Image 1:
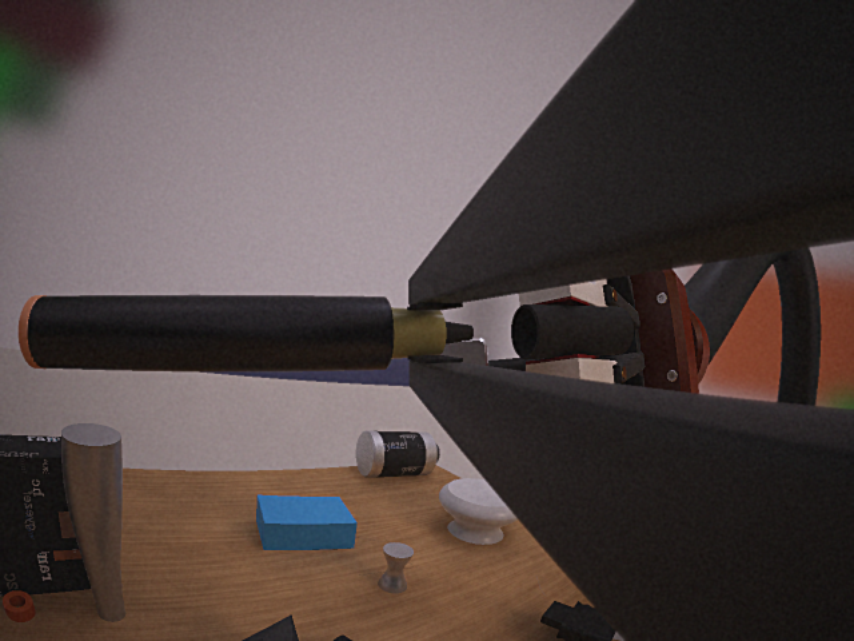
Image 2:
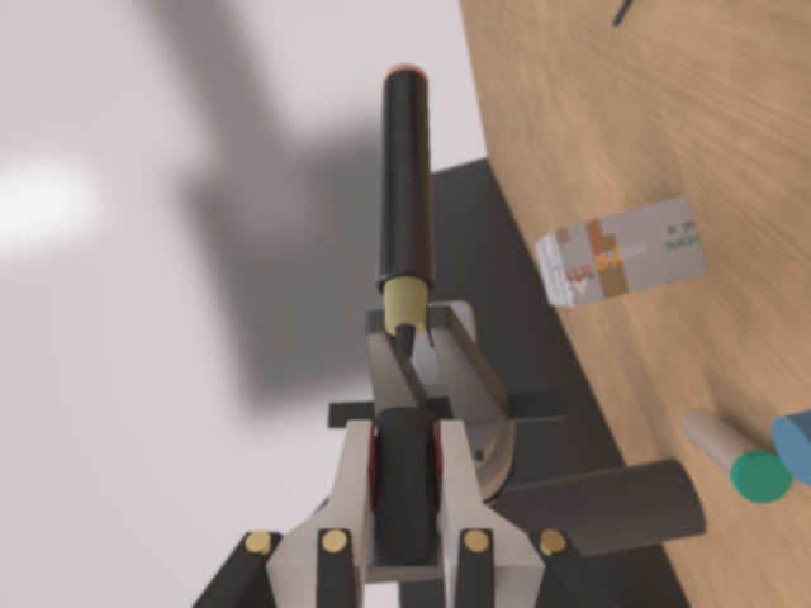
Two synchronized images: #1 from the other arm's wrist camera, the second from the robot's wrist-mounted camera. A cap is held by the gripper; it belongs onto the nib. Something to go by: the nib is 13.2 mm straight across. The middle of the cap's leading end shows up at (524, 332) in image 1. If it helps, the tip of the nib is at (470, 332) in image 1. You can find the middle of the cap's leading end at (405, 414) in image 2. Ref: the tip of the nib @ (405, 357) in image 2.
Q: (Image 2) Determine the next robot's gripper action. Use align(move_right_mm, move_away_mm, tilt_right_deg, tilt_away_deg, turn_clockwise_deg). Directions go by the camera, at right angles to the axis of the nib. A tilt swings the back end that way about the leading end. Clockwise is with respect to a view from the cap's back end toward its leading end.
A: align(0.0, 0.0, 0, 0, 0)
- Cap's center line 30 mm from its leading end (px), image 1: (601, 331)
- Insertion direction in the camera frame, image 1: [-0.95, 0.00, -0.31]
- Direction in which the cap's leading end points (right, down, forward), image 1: [-0.95, 0.00, -0.31]
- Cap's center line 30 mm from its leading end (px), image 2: (405, 534)
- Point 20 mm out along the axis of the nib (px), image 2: (405, 425)
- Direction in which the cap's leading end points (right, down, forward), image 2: [0.00, -0.88, 0.47]
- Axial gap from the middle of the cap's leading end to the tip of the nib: 17 mm
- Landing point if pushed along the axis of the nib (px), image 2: (405, 357)
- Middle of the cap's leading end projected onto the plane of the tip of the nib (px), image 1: (470, 332)
